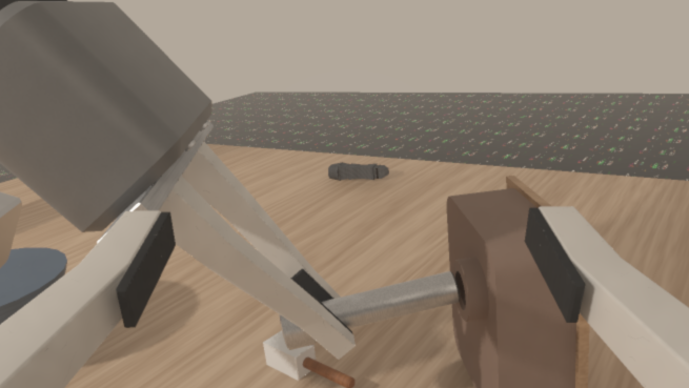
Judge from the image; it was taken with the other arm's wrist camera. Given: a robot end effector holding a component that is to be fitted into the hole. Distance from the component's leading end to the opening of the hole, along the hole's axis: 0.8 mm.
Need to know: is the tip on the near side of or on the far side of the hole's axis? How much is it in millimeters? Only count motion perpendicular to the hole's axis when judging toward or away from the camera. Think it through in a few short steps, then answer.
Tip at (455, 286), hole at (460, 290)
Gap along the axis ≈ 0.8 mm
Pushed straight in, it lands at (457, 285)
Its miss has a component of 2.0 px to the far side
Scale that way ≈ 0.48 px/mm
Offset = 2.0 / 0.48 = 4.2 mm
Final answer: 4.2 mm to the far side

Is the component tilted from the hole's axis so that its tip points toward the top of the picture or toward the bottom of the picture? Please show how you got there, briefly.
Tip at (455, 286)
50 mm back along its center line: (342, 313)
If it were straight, that would be at (340, 301)
The difference has a component of 12.1 px toward the bottom of the picture
At about 2.39 px/mm, that's 12.1 / 2.39 = 5.1 mm
Its rear end leans asin(5.1 / 50) = 6° that way, so its tip points toward the top of the picture
Final answer: Up

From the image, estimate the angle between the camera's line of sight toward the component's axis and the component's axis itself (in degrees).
81

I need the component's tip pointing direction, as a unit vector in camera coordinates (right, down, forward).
[0.97, -0.23, 0.02]

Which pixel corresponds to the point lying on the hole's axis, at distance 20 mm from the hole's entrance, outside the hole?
(413, 296)

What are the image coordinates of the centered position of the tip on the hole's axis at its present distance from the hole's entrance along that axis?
(458, 290)
